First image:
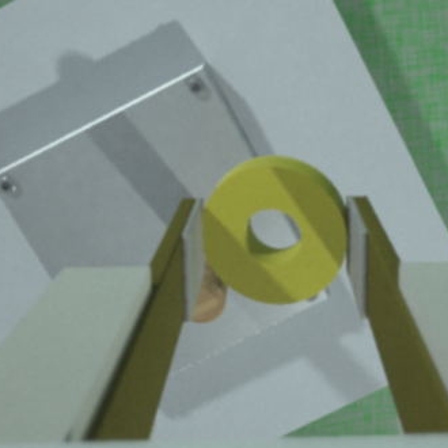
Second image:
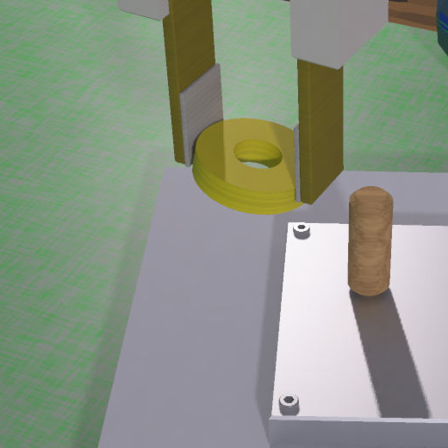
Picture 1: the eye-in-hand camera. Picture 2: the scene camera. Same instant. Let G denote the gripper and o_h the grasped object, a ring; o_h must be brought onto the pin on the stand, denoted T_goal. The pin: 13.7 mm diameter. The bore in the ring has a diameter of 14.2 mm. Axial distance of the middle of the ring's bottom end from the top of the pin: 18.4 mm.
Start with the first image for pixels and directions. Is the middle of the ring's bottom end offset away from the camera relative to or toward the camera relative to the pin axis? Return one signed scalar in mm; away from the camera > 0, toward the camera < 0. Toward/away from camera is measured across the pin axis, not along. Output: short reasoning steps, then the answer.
The first image: leading end at (278, 222), pin at (201, 305)
The second image: leading end at (253, 176), pin at (371, 194)
Let g be the gap along the axis, d the offset away from the first image's camera, and s the offset to the right in the first image
s ≈ 17.5 mm
In the first image it looks -22.7 mm out along the axis: 0.5 g + 0.86 d - 0.08 s = -22.7
In the second image it looks 4.1 mm out along the axis: 0.82 g + 0.47 d + 0.32 s = 4.1
Solving: g = 18.5 mm, d = -35.6 mm
Answer: -35.6

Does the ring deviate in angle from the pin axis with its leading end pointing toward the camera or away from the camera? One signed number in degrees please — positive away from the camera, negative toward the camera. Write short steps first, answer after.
Leading end at (278, 222)
10 mm back along its center line: (270, 240)
If it were straight, that would be at (278, 238)
The difference has a component of 3.2 px away from the camera
At about 4.04 px/mm, that's 3.2 / 4.04 = 0.8 mm
Its rear end leans asin(0.8 / 10) = 5° that way, so its leading end points toward the camera
Answer: -5

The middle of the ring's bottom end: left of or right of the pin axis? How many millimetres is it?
right, 17.5 mm

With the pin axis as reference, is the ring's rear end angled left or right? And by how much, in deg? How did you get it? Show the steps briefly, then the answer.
Leading end at (278, 222)
10 mm back along its center line: (270, 240)
If it were straight, that would be at (278, 238)
The difference has a component of 7.1 px left
At about 4.25 px/mm, that's 7.1 / 4.25 = 1.7 mm
Its rear end leans asin(1.7 / 10) = 10° that way, so its leading end points right
Answer: left, 10°
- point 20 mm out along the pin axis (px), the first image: (192, 346)
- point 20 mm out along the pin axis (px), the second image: (373, 139)
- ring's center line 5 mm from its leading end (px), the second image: (256, 162)
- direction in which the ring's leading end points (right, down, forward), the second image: [-0.20, 0.82, 0.54]
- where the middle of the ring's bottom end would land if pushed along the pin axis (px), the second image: (254, 228)
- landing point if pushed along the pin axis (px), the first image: (277, 197)

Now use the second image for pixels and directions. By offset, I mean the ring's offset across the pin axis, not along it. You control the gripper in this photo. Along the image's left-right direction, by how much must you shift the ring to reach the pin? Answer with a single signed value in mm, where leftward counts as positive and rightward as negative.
-35.2 mm

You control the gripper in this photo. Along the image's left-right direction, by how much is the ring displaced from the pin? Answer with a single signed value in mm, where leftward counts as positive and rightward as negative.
+35.2 mm
